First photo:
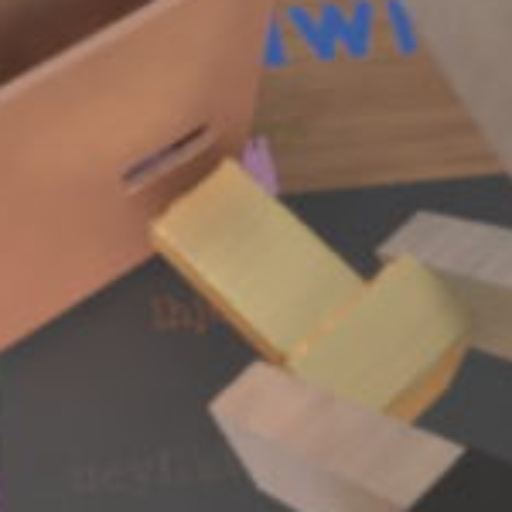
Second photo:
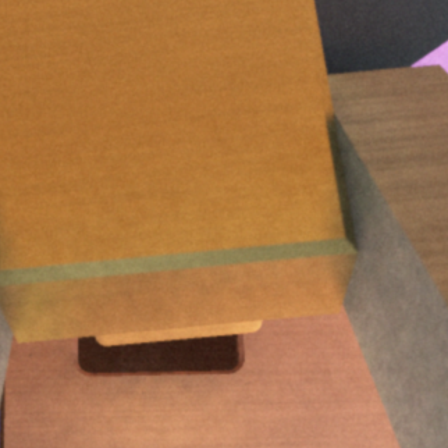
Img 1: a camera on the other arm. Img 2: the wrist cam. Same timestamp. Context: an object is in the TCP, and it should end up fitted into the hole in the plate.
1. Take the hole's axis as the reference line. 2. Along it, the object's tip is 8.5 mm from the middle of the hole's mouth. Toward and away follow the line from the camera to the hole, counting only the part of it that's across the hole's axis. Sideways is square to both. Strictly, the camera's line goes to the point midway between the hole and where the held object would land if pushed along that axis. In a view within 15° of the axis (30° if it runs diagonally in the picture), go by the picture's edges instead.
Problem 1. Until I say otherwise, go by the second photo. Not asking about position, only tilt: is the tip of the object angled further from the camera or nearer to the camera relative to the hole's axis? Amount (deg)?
further, 2.8°
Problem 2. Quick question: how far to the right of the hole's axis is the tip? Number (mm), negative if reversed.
1.4
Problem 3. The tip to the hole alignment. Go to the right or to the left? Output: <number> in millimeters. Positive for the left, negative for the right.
1.4
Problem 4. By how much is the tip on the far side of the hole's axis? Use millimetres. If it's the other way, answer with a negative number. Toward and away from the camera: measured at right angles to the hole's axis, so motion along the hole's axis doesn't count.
1.4
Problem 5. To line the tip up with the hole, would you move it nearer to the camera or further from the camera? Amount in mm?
nearer, 1.4 mm
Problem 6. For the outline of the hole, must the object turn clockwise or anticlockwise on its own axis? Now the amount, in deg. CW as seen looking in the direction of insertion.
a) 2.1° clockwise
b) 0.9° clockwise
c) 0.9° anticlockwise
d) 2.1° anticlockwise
a
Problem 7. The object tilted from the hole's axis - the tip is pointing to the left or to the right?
right
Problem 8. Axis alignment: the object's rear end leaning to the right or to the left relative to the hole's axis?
left
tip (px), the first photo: [188, 196]
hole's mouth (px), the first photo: [170, 157]
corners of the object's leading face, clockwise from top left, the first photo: [152, 219], [225, 158], [223, 173], [151, 234]
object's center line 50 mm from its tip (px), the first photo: [387, 388]
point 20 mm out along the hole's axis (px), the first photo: [233, 235]
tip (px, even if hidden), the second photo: [176, 310]
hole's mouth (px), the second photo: [158, 338]
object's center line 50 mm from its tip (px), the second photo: [159, 129]
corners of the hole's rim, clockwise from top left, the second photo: [77, 308], [236, 305], [241, 369], [78, 372]
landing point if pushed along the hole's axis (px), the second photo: [170, 331]
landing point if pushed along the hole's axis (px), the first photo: [162, 164]
